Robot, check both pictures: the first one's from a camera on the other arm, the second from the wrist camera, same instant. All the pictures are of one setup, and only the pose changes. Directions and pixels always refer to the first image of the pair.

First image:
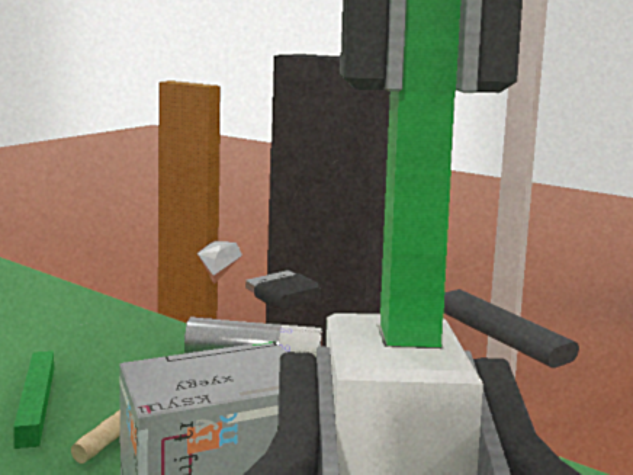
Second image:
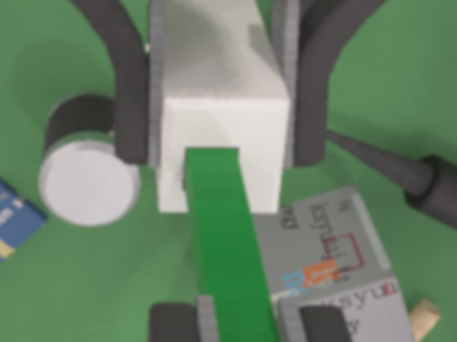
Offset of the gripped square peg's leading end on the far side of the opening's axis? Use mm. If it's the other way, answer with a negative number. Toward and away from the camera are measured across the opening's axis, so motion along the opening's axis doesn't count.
-0.2

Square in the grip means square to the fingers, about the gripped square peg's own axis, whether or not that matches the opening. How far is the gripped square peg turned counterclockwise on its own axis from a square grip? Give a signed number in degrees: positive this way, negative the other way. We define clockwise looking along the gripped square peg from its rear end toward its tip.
0

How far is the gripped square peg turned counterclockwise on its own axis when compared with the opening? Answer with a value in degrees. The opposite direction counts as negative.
0

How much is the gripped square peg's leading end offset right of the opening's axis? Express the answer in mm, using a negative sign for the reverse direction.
0.1
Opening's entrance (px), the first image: x=409, y=335
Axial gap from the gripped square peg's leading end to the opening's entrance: 0.2 mm

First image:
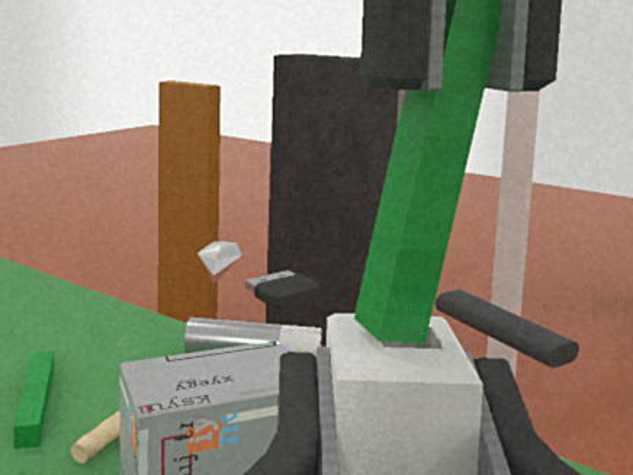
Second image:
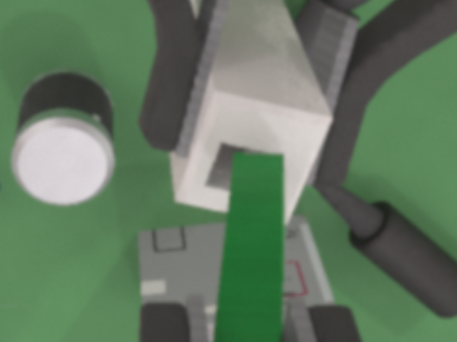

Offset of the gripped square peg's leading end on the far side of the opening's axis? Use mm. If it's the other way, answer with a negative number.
-1.6

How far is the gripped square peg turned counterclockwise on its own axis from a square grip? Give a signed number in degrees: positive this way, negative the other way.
7

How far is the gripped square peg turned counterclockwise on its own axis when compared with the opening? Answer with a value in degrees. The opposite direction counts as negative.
21

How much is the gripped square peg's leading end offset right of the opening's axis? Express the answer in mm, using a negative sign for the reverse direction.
-3.6
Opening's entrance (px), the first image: x=409, y=335
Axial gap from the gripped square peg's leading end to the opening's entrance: 1.1 mm
